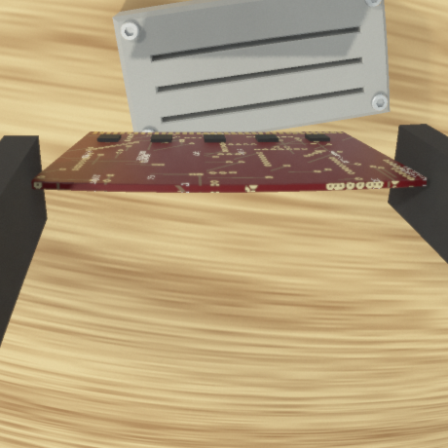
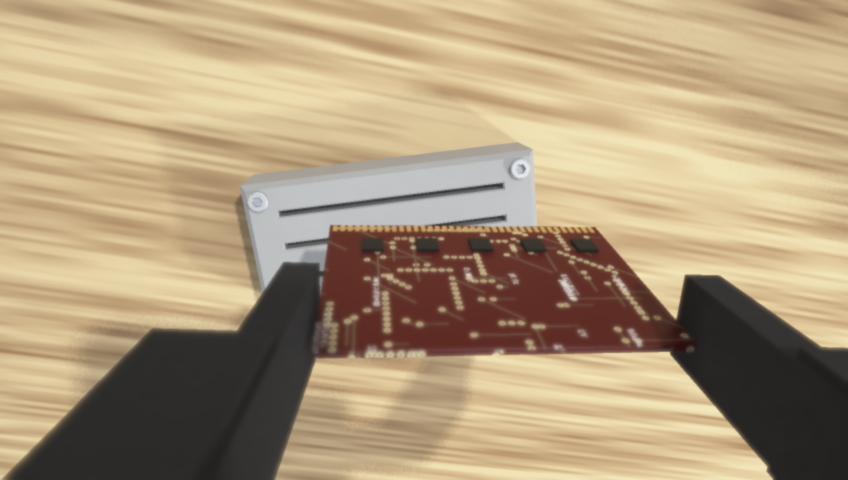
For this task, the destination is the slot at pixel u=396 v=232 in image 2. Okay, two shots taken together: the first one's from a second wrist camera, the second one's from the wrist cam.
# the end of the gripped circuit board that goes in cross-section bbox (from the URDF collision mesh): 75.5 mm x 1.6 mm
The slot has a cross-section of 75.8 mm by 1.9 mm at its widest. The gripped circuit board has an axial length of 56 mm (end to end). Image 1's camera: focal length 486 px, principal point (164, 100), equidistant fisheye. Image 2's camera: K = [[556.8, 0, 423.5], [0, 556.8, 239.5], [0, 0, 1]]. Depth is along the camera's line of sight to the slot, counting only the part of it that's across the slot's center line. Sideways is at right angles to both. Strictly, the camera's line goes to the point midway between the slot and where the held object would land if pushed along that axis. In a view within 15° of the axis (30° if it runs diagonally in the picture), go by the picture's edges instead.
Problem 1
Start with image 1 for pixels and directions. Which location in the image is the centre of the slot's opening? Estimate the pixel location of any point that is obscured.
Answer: (262, 74)
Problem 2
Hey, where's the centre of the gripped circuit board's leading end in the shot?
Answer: (218, 134)
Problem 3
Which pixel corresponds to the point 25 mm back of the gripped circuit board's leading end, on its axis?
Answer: (224, 152)
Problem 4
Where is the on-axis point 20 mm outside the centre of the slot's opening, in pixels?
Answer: (273, 88)
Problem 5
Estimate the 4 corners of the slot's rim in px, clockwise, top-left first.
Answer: (160, 86), (359, 58), (359, 63), (161, 92)
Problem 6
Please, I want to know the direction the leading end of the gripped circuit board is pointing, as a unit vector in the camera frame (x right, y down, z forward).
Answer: [0.05, -0.10, 0.99]
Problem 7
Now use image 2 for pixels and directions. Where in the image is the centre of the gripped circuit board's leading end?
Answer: (465, 228)
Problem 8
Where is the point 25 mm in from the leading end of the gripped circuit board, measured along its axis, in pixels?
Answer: (482, 272)
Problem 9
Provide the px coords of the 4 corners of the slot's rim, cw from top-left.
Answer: (288, 243), (501, 216), (502, 221), (289, 249)
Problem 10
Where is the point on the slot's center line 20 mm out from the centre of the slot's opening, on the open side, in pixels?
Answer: (398, 250)
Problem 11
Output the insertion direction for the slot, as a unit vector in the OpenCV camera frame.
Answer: [-0.08, -0.28, 0.96]
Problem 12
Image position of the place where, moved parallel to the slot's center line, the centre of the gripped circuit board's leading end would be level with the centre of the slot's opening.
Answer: (451, 202)
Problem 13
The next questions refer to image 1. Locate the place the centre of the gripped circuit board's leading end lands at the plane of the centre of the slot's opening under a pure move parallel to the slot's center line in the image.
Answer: (211, 103)
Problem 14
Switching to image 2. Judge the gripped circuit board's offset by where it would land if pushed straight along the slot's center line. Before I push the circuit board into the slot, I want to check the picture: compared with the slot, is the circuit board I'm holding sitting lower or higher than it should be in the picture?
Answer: higher
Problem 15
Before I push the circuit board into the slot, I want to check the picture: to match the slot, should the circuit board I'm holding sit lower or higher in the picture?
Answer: lower
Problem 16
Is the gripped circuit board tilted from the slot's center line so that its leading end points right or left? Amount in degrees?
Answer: 1° left
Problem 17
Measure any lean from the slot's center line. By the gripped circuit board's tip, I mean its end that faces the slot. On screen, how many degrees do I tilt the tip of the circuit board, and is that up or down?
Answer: 10°, down
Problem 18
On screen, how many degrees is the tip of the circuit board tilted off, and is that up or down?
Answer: 10°, up
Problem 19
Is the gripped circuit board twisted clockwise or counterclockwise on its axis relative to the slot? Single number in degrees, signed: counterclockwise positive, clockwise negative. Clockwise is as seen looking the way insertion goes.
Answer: -8
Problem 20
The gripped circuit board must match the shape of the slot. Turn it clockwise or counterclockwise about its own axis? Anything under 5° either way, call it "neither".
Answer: Counterclockwise
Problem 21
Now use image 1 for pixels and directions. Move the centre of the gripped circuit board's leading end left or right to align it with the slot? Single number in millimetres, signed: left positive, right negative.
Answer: -21.1
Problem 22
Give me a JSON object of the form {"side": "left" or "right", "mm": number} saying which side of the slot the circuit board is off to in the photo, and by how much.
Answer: {"side": "left", "mm": 21.1}
